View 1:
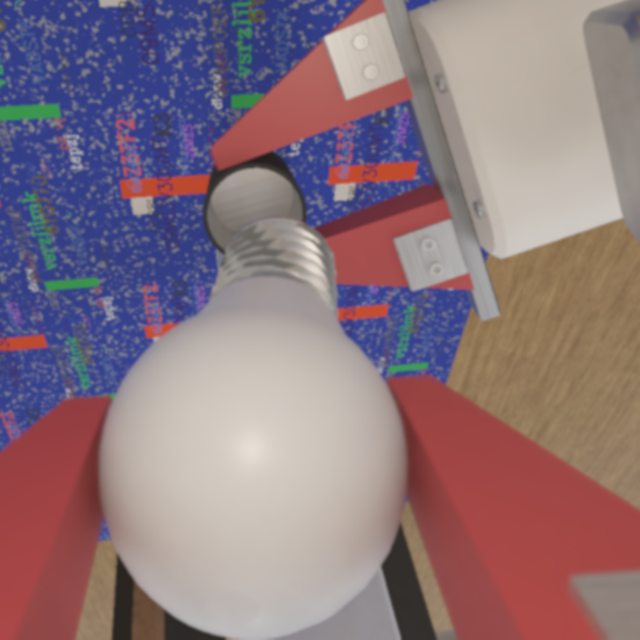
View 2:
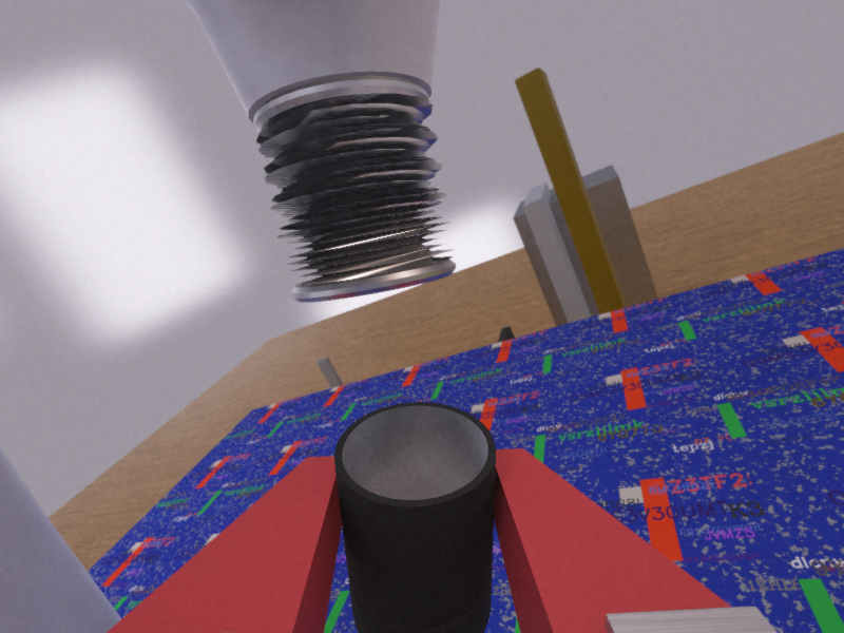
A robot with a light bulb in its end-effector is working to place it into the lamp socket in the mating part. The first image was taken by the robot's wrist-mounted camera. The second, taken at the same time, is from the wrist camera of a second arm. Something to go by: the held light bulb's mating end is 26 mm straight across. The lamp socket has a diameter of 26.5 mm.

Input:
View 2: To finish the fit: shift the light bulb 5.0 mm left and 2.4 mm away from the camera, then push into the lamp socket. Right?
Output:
Not yet. That move goes the wrong way. Tilt the light bulb's back end 7° right and 12° toward the camera, pivoting on its leading end. Move the light bulb 5.0 mm right and 2.4 mm away from the camera. Then slide it straight in.
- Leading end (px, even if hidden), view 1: (279, 264)
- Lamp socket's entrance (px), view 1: (255, 215)
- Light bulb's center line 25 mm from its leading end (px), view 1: (270, 332)
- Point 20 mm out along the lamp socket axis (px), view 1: (258, 235)
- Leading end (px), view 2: (376, 285)
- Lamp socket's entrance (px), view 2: (415, 445)
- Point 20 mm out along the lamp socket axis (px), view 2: (410, 346)
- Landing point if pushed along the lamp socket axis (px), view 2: (387, 456)
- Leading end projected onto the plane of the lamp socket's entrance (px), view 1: (270, 227)
